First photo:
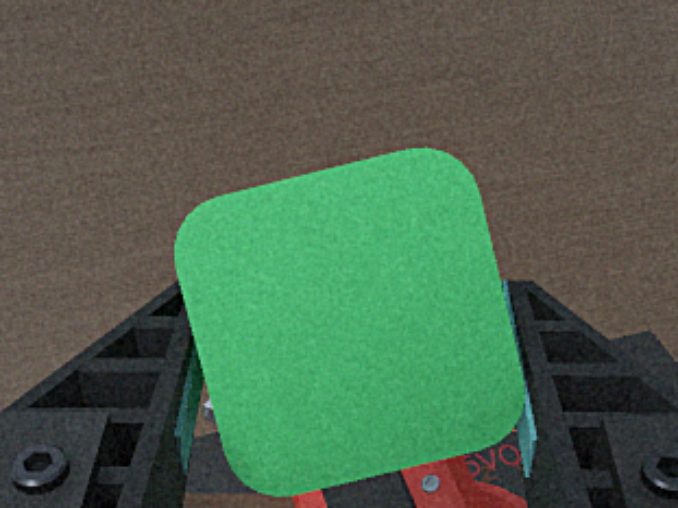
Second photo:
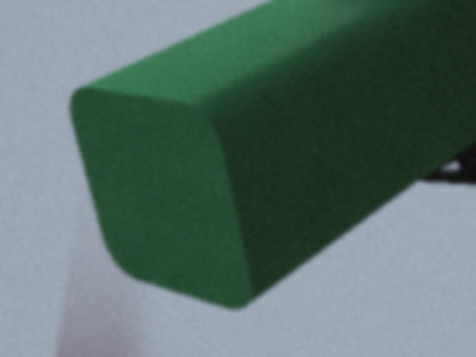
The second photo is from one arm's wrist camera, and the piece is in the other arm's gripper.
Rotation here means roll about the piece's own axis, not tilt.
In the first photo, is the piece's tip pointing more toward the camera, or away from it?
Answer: away
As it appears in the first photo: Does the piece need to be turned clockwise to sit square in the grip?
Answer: yes
